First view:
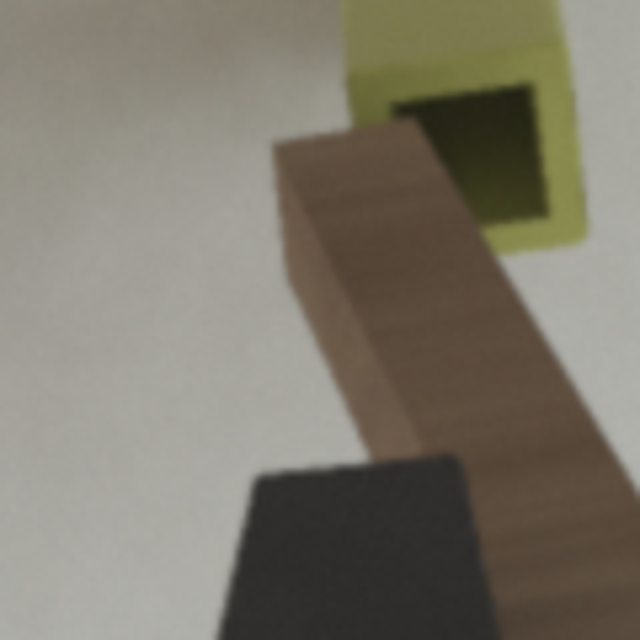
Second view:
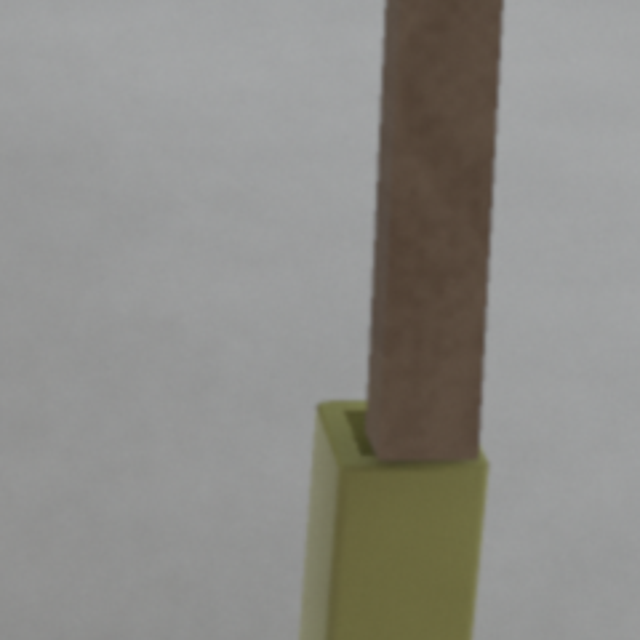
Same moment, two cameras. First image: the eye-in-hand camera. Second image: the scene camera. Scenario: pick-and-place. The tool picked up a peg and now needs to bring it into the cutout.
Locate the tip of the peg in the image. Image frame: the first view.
[348, 197]

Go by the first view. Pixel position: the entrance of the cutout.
[469, 161]

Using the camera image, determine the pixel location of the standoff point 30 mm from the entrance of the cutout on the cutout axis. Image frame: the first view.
[496, 390]

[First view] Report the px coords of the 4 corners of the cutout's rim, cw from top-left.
[386, 103], [534, 82], [550, 218], [405, 238]

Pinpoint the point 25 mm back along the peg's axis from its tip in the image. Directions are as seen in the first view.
[442, 376]

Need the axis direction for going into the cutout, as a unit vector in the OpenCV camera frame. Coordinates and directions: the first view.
[0.01, -0.57, 0.82]

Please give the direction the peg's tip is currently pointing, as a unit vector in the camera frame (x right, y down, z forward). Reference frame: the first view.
[-0.18, -0.54, 0.82]

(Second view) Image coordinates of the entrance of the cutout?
[402, 431]

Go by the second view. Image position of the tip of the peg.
[421, 445]

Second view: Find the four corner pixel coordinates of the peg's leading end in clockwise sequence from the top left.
[365, 431], [462, 432], [479, 459], [378, 459]

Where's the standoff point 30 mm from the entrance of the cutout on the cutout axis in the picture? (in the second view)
[428, 124]

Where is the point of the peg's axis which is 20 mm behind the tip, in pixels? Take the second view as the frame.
[432, 225]

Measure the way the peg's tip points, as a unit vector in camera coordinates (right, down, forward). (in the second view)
[-0.05, 0.97, 0.24]

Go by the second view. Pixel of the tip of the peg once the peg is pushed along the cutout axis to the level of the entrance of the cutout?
[419, 469]

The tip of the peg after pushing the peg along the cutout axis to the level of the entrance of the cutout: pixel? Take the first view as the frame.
[347, 181]

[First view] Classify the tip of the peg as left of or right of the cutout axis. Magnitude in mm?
8 mm left

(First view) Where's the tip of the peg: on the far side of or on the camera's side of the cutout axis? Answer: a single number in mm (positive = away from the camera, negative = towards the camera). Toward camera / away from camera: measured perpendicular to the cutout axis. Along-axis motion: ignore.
+1

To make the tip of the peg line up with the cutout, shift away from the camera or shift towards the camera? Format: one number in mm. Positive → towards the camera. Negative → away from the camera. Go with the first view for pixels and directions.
+1

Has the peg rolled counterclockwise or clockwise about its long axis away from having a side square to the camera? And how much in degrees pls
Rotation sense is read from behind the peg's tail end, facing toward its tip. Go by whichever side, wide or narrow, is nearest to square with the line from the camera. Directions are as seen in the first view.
21° clockwise

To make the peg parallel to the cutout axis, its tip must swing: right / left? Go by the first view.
Right

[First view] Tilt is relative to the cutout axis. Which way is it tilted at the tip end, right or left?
left
